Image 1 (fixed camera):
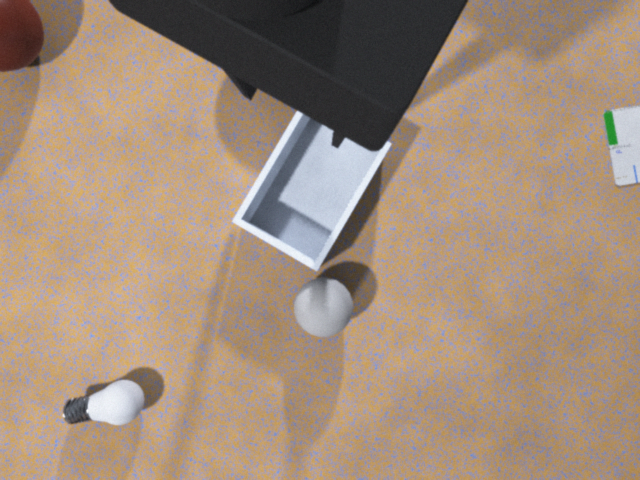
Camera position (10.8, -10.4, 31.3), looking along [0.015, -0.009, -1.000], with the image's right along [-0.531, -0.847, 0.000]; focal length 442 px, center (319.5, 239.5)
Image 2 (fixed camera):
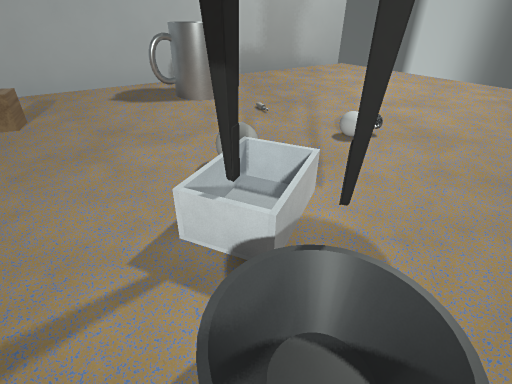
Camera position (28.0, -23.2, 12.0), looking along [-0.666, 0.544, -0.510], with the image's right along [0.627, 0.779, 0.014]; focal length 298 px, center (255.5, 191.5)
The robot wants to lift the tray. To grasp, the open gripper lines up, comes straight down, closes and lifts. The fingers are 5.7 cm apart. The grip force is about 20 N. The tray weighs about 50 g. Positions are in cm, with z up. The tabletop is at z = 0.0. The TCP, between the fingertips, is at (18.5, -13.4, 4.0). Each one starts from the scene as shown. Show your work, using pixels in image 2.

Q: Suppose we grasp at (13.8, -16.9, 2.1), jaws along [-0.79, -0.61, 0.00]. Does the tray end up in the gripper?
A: Open fingertips: (144, 197) and (232, 211)
Their height above the table: 2.1 cm
Way in: clear.
The fingers overlap it by 1.4 cm from their tips.
Width at the pads: 0.5 cm
Once gripped, the pads press on it head-on.
Weight: about 50 g
Center of mass: (255, 195), 4.8 cm horizontally from the middle of where it's gripped
The pads can hold that.
Answer: Yes.

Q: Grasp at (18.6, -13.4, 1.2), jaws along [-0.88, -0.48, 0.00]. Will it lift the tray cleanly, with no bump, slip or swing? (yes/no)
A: Open fingertips: (239, 221) and (334, 246)
Their height above the table: 1.2 cm
Way in: clear.
The fingers overlap it by 2.3 cm from their tips.
Width at the pads: 0.3 cm
Once gripped, the pads press on it head-on.
Weight: about 50 g
Center of mass: (255, 195), 4.1 cm horizontally from the middle of where it's gripped
The pads can hold that.
Answer: yes

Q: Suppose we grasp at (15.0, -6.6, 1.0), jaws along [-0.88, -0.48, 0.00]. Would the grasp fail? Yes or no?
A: Open fingertips: (280, 172) and (352, 186)
Their height above the table: 1.0 cm
Way in: a finger hits the tray at (282, 143).
Answer: Yes
